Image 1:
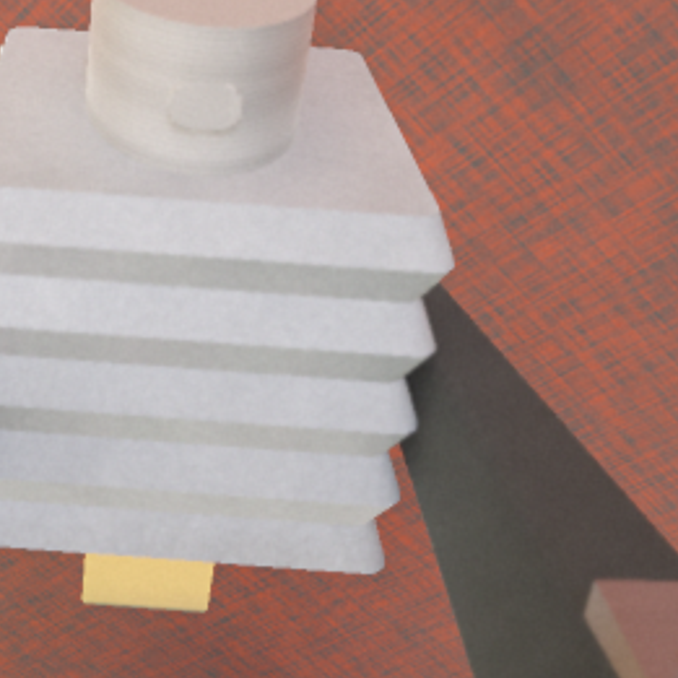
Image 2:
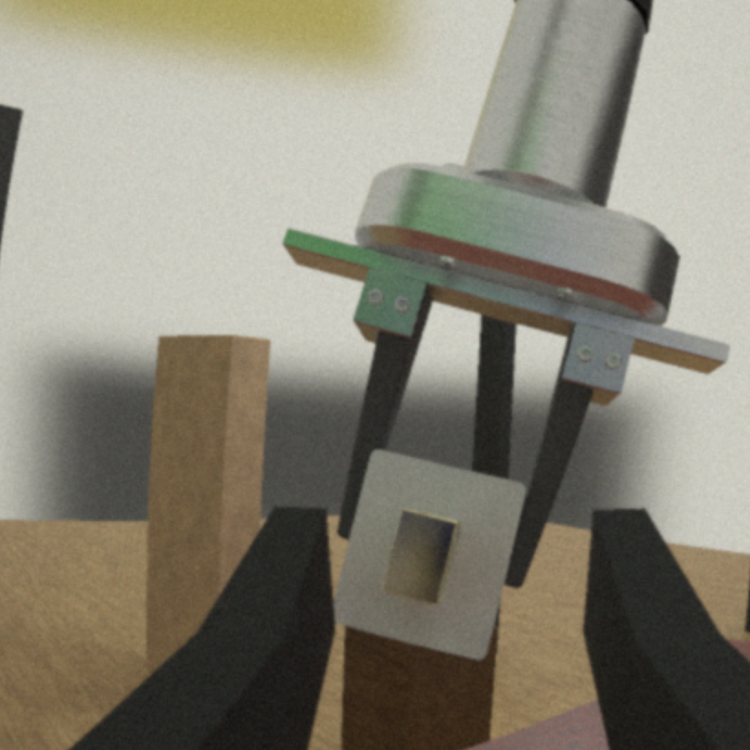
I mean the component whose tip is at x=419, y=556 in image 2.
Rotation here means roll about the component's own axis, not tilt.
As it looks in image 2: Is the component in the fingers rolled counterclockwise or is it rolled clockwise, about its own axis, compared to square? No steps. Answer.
Counterclockwise
